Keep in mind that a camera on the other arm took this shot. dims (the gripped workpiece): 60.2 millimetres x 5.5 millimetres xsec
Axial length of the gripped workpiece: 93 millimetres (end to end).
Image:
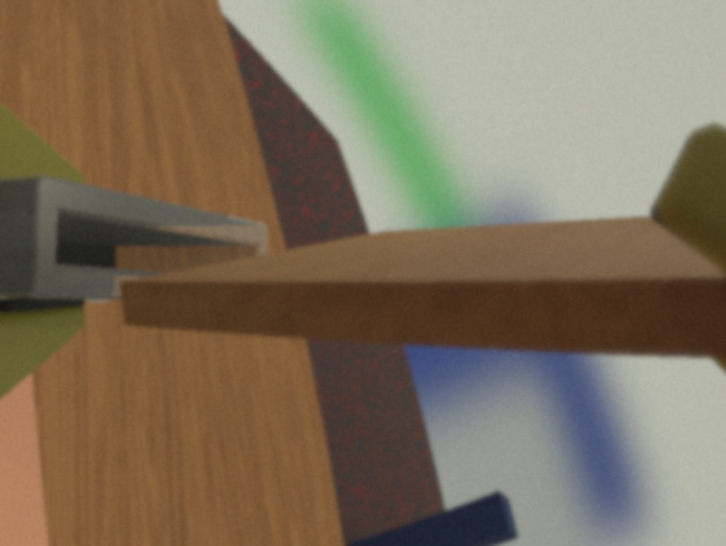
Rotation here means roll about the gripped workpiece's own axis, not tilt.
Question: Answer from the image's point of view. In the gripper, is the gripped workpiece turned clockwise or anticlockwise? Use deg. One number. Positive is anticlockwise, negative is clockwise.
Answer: 10.2
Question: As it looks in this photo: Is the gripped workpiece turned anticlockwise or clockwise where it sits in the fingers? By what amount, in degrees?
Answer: 10.2° anticlockwise
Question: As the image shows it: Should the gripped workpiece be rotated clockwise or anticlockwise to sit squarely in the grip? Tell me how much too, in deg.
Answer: 10.2° clockwise
